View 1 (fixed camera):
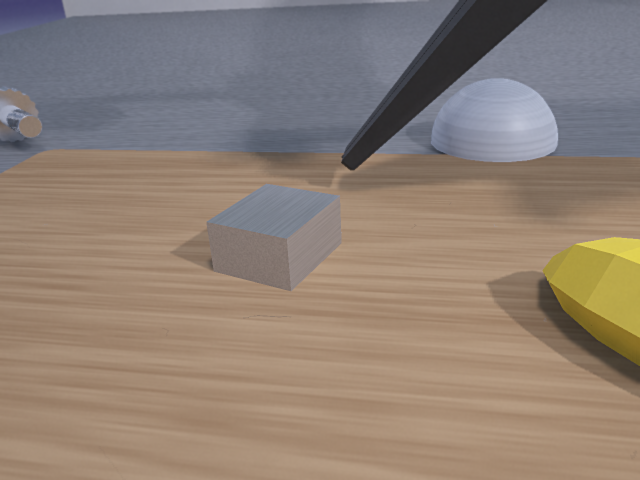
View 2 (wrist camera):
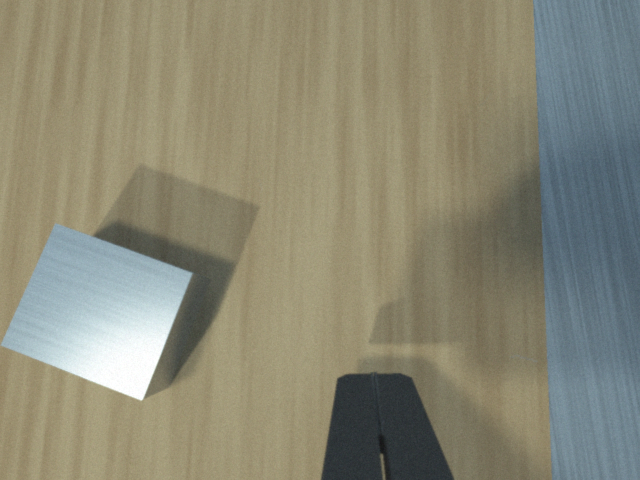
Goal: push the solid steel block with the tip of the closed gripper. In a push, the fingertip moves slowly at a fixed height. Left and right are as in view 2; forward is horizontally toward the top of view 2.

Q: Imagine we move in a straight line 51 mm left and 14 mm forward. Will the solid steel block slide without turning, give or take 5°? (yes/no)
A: yes

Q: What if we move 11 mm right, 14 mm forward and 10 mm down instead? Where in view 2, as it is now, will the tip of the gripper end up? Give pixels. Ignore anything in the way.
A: [411, 319]

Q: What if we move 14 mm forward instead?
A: [372, 316]
